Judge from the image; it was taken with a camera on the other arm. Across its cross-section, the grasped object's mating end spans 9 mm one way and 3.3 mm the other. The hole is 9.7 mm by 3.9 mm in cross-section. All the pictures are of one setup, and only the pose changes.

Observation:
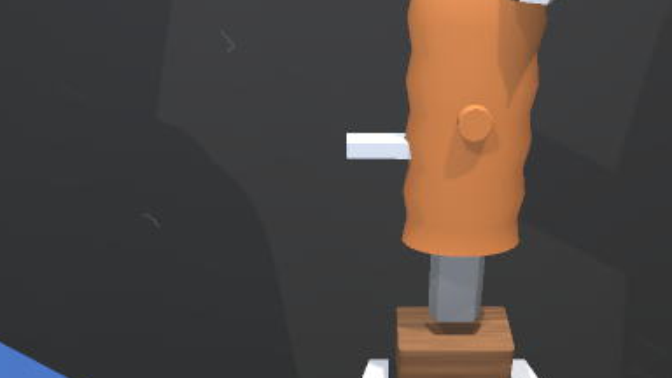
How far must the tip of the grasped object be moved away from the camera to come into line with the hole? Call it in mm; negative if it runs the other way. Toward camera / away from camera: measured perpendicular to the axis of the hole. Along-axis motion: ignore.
0.1
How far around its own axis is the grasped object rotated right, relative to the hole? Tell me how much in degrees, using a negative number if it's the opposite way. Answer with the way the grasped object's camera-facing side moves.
0
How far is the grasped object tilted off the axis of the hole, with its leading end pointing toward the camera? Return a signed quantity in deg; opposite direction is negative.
0

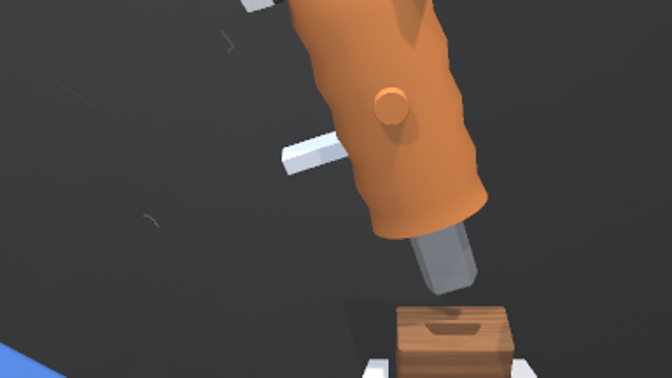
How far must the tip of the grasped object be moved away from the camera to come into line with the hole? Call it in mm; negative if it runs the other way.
-1.6
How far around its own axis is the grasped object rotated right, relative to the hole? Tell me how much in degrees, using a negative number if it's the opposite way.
1
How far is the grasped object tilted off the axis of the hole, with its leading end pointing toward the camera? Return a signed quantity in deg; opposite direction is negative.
-8

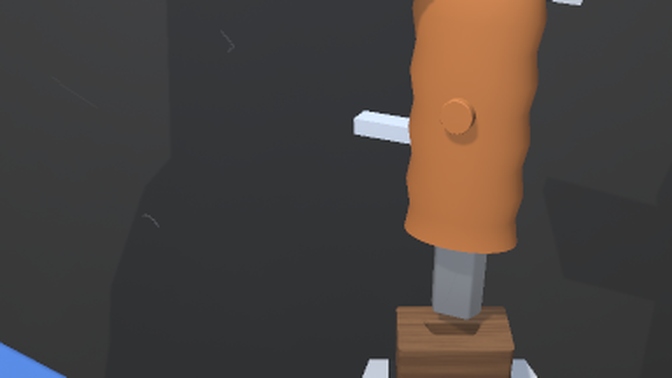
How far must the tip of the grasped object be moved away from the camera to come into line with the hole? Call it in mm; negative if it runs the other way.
-1.4
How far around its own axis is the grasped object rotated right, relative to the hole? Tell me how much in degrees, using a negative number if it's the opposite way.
-24
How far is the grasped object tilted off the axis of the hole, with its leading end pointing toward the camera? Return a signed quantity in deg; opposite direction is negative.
0

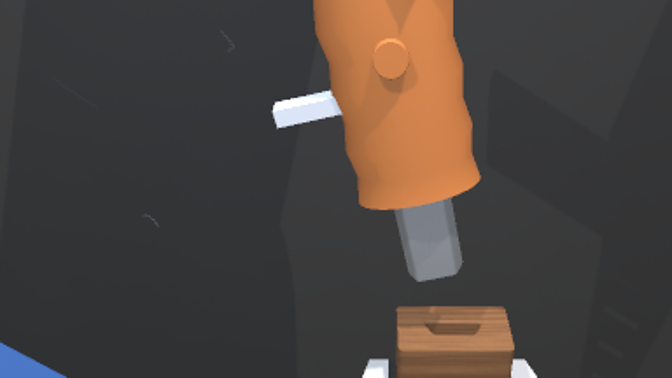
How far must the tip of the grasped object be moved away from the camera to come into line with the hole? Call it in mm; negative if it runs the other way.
1.9
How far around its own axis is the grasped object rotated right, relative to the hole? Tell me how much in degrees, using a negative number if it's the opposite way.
0

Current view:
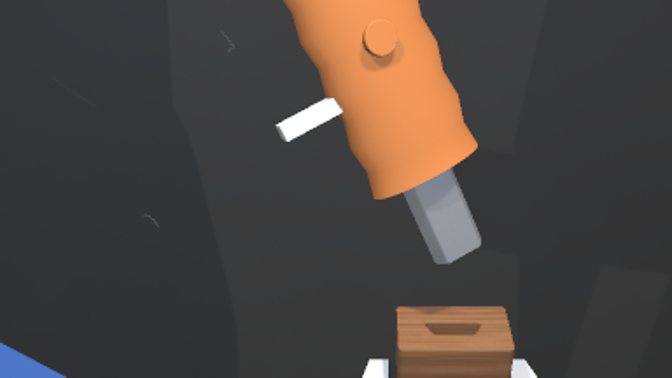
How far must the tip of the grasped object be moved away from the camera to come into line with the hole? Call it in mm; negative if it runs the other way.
-3.3
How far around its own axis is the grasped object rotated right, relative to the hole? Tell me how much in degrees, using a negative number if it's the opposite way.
19
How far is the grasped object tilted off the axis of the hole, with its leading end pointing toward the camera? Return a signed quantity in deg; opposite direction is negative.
7

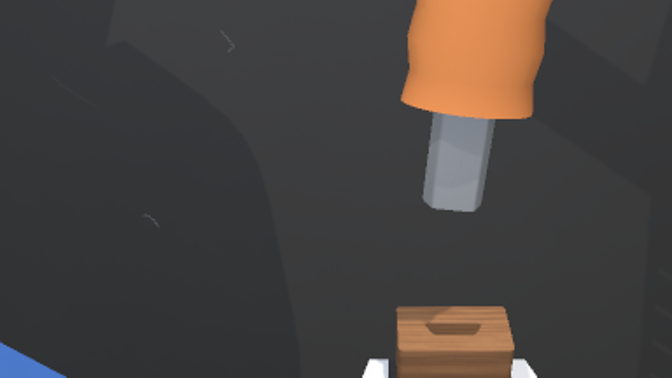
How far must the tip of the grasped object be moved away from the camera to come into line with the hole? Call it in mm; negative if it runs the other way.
3.3
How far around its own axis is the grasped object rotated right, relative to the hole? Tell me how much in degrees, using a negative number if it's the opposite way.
-2
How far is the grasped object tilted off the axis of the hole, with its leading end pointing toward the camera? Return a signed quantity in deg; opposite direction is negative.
5

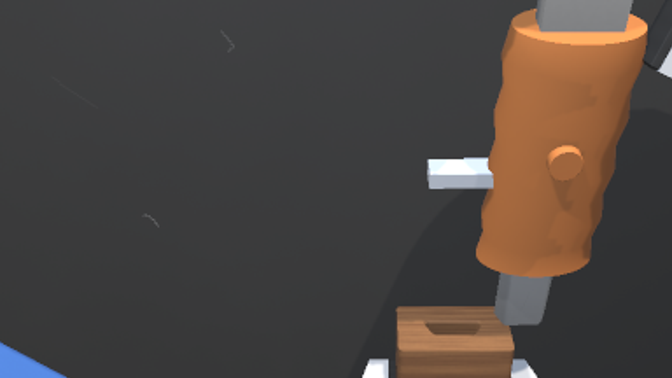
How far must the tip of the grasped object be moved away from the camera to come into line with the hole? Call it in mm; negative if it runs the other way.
-4.1
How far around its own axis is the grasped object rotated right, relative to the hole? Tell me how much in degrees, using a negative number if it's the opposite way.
2
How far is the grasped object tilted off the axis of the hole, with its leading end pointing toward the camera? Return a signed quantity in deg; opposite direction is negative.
-11

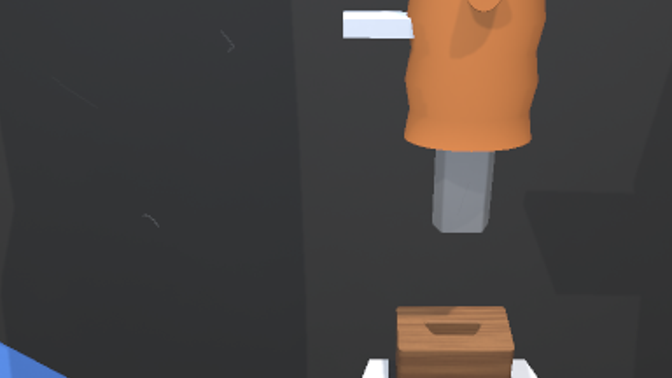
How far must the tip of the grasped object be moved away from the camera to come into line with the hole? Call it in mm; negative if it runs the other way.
0.0
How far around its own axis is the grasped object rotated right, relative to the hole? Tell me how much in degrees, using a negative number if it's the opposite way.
0
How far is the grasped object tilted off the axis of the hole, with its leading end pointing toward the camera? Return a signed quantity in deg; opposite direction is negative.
0
